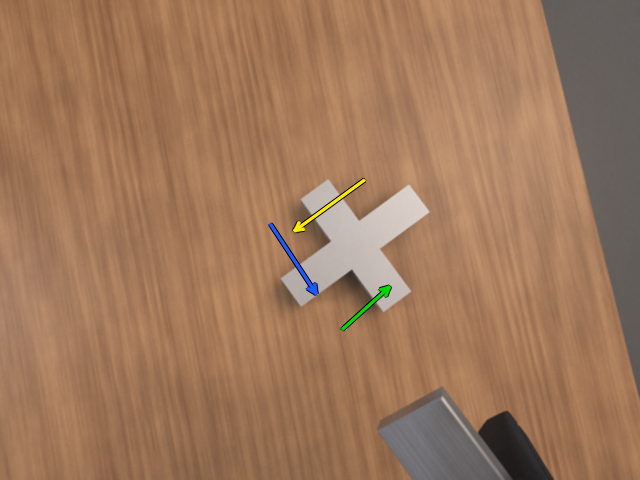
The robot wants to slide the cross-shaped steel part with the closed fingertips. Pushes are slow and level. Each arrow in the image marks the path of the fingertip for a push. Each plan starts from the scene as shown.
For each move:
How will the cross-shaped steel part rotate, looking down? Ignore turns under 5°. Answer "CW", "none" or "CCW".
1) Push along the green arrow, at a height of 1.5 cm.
CCW
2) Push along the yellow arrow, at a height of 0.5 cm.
CCW
